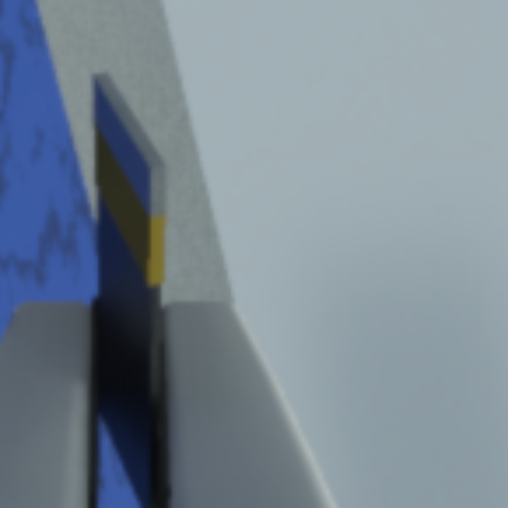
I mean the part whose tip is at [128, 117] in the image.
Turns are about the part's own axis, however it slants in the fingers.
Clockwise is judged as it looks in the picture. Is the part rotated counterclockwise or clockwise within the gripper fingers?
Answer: counterclockwise

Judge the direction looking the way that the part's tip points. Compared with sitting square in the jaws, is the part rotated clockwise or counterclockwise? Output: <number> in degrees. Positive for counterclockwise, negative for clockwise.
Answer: -18

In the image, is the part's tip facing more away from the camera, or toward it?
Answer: toward
